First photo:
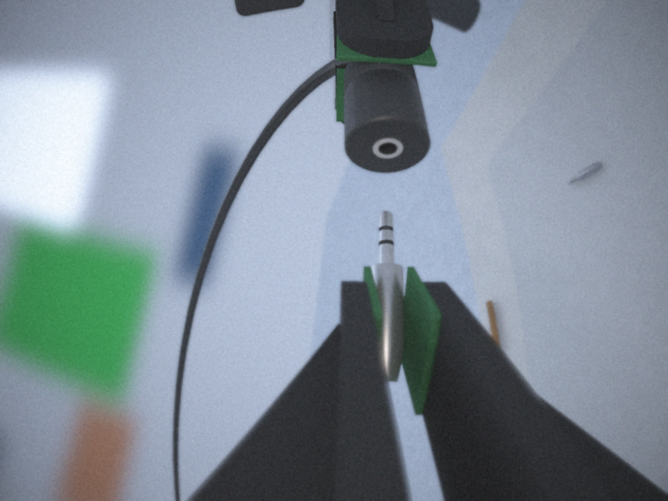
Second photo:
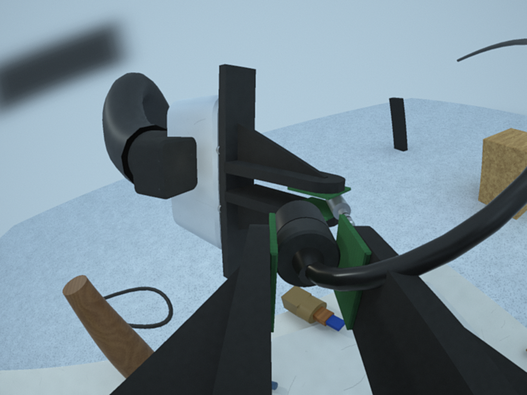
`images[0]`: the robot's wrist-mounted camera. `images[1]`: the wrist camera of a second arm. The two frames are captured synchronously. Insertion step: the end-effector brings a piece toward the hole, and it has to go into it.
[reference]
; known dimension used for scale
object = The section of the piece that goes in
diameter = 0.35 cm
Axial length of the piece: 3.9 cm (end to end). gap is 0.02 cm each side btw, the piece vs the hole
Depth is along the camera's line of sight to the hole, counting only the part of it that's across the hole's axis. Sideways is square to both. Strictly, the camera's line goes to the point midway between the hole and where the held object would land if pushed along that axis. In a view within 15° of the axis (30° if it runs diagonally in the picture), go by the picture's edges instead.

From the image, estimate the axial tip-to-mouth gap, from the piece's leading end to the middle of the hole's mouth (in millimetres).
3.2

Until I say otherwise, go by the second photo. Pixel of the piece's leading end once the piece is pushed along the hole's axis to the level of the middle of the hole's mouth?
x=353, y=229

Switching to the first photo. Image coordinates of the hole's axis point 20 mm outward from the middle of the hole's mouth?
x=395, y=241

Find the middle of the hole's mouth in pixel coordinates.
x=387, y=148

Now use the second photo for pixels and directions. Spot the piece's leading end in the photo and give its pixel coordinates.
x=350, y=226

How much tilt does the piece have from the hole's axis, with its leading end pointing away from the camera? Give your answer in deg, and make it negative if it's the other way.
+1

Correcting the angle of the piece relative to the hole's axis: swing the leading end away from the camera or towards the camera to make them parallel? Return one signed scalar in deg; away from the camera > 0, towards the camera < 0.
-1

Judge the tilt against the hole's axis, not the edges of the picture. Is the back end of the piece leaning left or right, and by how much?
Right, 2°

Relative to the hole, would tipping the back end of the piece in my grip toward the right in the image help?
No

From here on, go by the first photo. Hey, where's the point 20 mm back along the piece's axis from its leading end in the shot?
x=386, y=295

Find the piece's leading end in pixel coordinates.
x=385, y=213

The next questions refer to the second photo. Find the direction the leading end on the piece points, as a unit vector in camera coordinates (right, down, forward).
[-0.03, 0.33, -0.94]

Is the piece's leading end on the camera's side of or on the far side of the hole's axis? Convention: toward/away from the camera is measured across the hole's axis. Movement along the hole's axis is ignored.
Far side

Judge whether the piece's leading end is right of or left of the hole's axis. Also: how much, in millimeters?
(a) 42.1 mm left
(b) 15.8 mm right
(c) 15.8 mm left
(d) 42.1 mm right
b

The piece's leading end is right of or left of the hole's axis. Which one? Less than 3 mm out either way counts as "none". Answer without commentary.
Right

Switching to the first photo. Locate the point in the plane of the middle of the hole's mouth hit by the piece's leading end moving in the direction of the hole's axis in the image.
x=384, y=201

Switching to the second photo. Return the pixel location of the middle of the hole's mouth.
x=298, y=224

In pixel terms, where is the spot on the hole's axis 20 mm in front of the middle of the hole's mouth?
x=292, y=204

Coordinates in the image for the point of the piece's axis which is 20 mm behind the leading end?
x=338, y=206

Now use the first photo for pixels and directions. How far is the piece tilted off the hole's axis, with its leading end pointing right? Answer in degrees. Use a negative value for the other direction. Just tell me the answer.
+2

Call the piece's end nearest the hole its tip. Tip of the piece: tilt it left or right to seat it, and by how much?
Left by 2°
